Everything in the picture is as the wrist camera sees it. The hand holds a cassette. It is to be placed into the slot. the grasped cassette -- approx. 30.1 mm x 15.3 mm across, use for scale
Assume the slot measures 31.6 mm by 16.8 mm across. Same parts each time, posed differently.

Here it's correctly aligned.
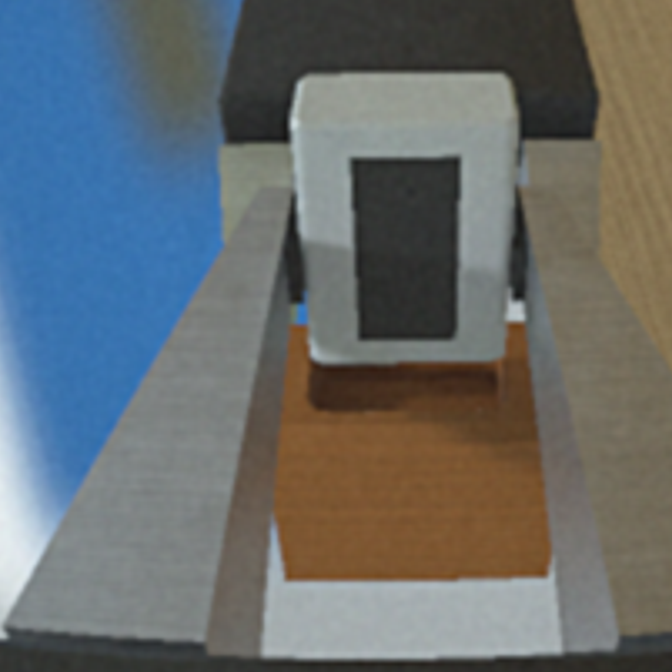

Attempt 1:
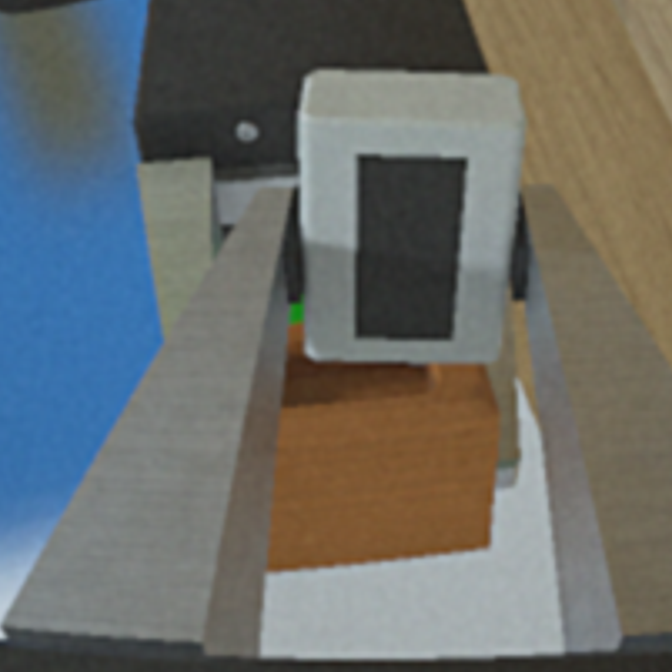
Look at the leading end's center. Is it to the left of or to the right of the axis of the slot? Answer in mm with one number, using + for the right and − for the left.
+10.2

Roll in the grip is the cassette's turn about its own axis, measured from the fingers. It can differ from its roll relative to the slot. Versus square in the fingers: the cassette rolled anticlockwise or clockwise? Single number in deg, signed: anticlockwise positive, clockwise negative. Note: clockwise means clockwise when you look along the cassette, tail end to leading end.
0

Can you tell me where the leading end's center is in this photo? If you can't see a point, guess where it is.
(402, 332)

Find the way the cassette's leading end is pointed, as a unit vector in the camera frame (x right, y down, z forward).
[-0.04, 0.84, 0.54]

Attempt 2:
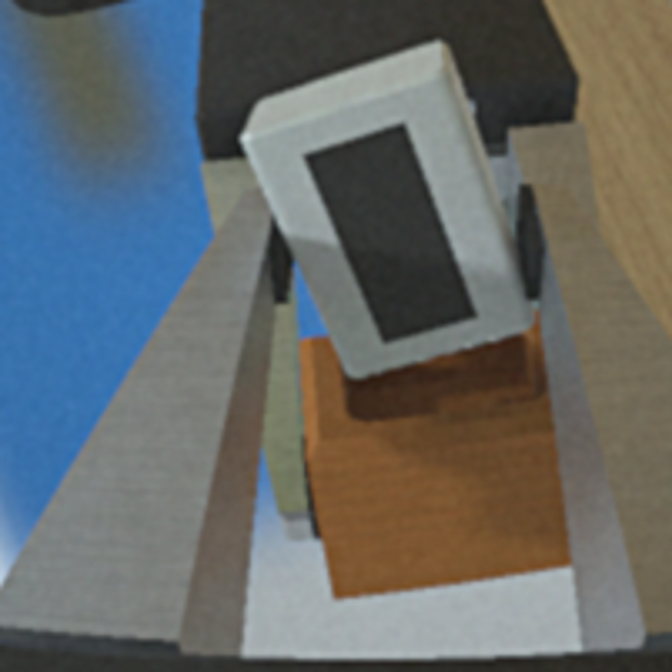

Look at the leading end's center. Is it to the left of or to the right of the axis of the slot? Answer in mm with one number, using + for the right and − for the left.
0.0

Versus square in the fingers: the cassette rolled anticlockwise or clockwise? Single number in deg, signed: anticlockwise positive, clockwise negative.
-2

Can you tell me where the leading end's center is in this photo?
(440, 330)

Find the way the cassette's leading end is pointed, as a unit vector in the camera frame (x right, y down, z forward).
[0.33, 0.86, 0.39]

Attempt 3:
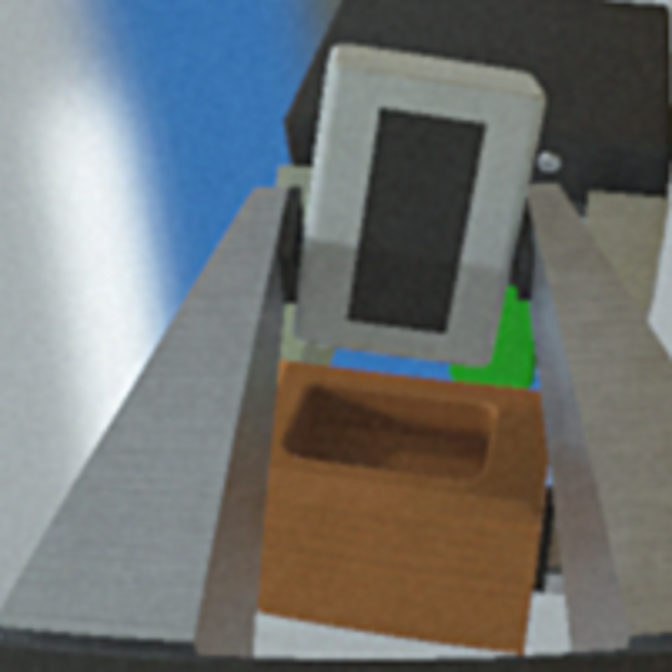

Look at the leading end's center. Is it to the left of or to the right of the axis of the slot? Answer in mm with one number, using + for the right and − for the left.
+0.7

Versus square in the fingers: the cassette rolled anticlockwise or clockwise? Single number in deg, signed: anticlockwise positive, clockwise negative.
+1

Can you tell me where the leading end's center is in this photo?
(390, 334)

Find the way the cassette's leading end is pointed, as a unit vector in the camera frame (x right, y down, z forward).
[-0.16, 0.94, 0.31]

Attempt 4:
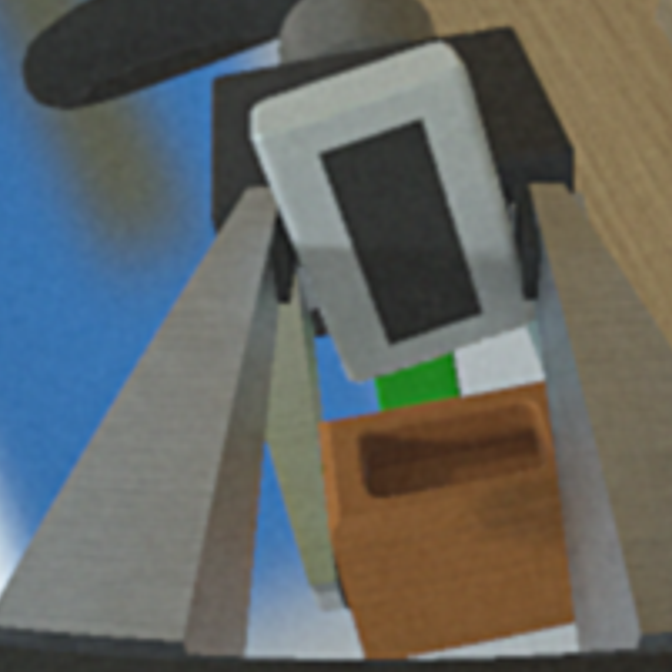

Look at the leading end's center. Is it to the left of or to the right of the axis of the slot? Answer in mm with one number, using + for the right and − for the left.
-0.1

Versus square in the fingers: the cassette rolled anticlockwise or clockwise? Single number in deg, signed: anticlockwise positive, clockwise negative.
+9

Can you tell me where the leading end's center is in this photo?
(436, 331)

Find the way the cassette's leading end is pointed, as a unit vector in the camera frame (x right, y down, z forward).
[0.28, 0.87, 0.41]

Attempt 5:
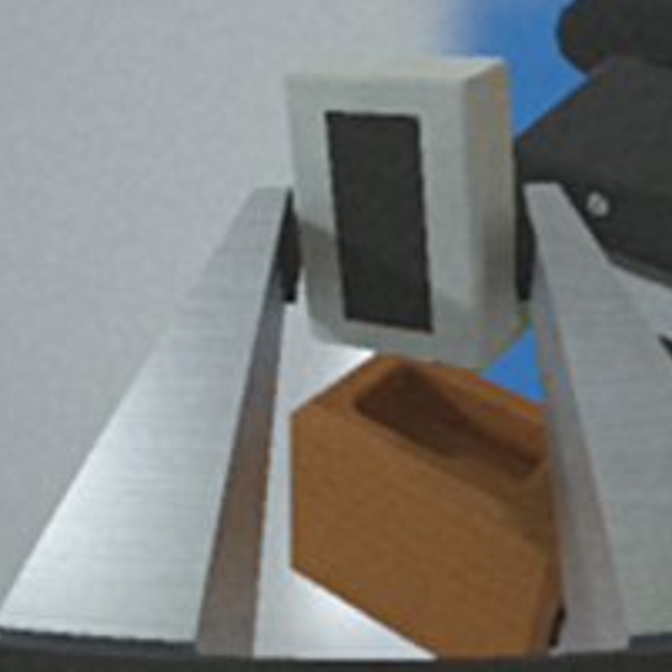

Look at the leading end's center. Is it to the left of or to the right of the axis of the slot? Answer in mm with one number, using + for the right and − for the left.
-8.4

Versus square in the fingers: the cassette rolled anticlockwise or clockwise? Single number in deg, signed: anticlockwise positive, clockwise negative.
-27

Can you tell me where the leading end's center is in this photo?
(413, 335)

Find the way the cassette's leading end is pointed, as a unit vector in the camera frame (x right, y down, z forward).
[0.06, 0.95, 0.32]

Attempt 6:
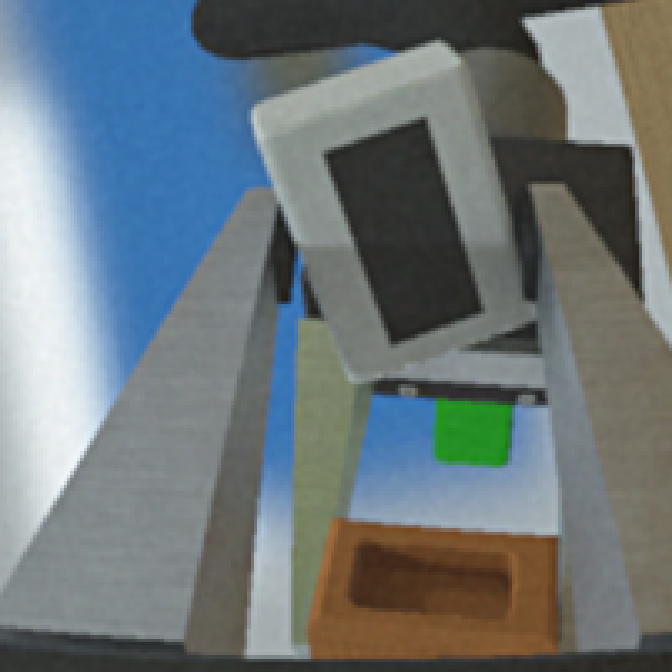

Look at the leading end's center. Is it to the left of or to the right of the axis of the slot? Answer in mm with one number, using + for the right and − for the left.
-0.1

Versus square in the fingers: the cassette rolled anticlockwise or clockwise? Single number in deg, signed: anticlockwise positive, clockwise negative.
+12

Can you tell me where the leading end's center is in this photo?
(435, 331)

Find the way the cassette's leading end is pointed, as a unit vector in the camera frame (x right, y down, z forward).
[0.27, 0.87, 0.41]

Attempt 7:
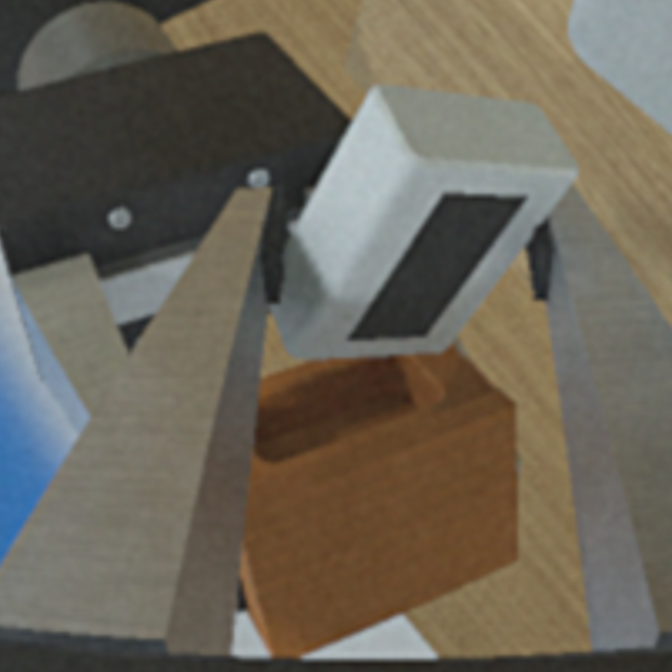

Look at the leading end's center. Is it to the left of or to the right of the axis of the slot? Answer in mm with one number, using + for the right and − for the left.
+4.8

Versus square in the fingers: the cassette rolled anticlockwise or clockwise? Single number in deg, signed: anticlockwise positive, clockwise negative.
+24

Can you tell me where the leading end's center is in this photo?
(356, 320)

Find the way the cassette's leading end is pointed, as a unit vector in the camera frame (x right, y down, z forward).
[-0.44, 0.69, 0.58]
